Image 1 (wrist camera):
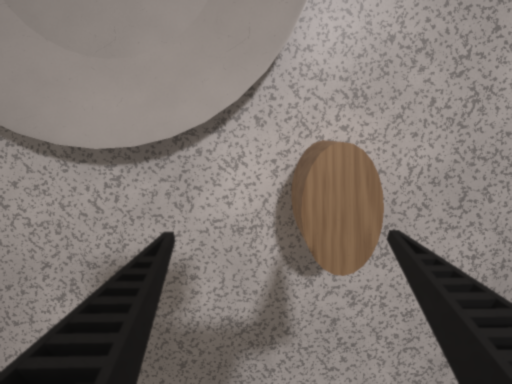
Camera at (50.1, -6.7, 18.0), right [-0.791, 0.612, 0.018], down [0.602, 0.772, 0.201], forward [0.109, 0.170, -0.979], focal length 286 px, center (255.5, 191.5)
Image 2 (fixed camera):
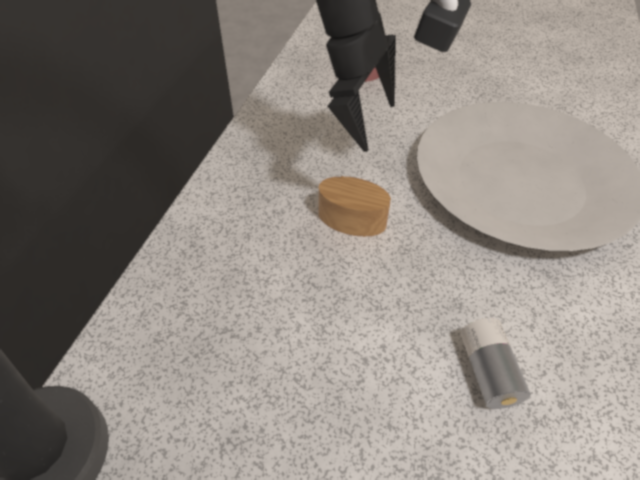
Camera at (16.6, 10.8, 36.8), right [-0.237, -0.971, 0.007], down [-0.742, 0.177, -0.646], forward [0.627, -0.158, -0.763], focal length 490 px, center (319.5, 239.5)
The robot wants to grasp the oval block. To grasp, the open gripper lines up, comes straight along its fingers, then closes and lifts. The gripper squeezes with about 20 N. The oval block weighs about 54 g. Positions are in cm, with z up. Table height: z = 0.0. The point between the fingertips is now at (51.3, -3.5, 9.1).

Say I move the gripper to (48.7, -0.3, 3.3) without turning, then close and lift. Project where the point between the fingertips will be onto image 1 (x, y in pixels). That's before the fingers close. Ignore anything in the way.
(344, 213)

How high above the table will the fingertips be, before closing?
3.3 cm

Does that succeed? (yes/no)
yes
